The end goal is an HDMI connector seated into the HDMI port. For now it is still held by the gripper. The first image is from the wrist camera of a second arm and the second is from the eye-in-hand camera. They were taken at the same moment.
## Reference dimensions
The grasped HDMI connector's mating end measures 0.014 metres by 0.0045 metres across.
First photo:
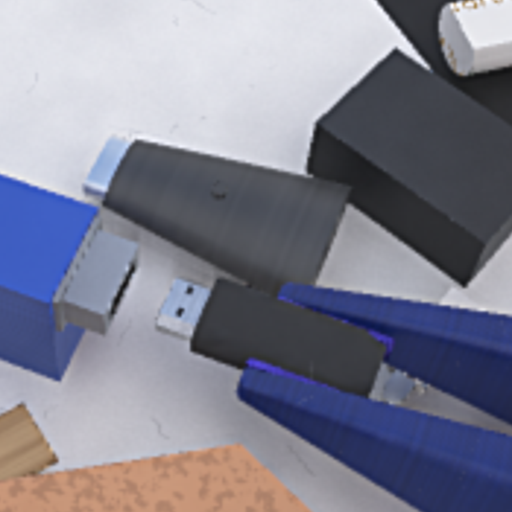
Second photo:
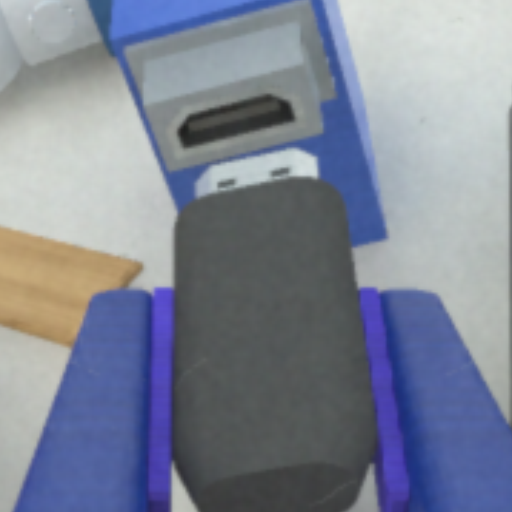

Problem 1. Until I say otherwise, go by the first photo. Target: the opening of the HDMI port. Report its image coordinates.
(122, 290)
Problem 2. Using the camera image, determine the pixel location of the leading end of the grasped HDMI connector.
(166, 300)
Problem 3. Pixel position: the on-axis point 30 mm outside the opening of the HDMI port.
(247, 335)
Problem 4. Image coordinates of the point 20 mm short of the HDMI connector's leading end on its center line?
(250, 330)
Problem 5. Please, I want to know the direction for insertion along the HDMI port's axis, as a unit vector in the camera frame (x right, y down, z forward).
[-0.93, -0.35, 0.13]
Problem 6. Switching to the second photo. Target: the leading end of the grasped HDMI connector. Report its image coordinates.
(256, 171)
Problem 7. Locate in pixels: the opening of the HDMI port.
(233, 119)
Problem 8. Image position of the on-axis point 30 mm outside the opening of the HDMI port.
(241, 279)
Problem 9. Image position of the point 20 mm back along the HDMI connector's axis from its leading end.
(263, 283)
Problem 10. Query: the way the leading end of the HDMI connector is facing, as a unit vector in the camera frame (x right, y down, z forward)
[0.00, -0.66, 0.75]
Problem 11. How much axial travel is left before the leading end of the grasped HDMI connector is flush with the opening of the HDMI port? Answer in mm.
9.9 mm
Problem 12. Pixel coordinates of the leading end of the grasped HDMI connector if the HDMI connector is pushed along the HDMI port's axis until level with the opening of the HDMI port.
(253, 123)
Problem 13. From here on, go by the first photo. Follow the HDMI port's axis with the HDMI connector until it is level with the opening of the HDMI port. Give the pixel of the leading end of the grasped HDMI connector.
(125, 285)
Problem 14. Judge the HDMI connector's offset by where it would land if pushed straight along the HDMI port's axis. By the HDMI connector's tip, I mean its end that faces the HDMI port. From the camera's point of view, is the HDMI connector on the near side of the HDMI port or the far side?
The far side.
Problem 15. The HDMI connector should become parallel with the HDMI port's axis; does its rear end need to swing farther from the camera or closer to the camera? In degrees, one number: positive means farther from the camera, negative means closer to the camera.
0
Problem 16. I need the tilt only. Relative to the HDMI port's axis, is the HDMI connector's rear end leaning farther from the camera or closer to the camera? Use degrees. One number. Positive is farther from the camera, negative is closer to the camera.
0
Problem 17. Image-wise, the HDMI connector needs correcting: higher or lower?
Lower
